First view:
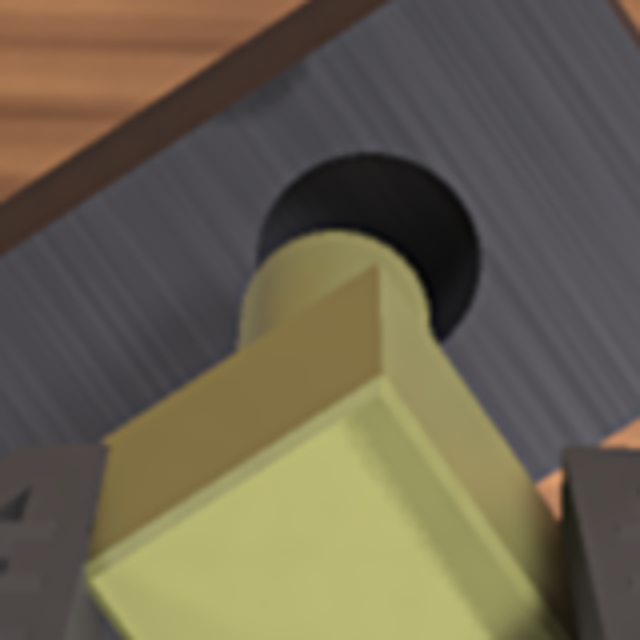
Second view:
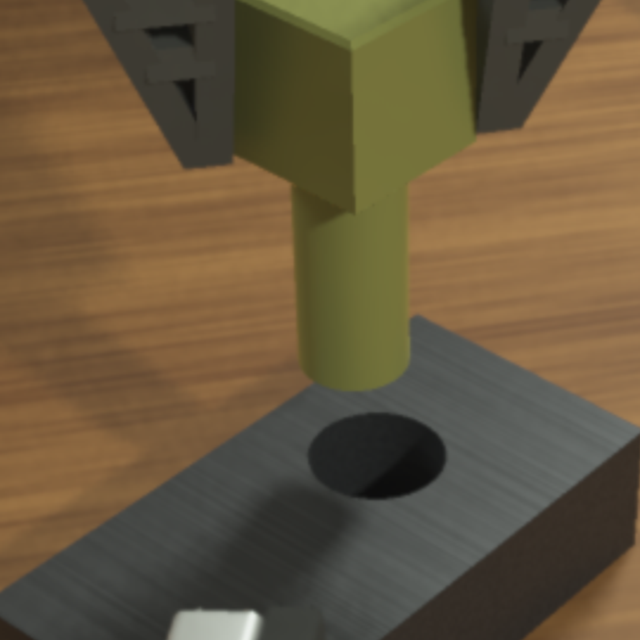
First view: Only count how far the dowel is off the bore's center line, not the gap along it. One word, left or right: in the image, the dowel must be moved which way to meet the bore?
right

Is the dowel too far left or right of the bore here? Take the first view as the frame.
left
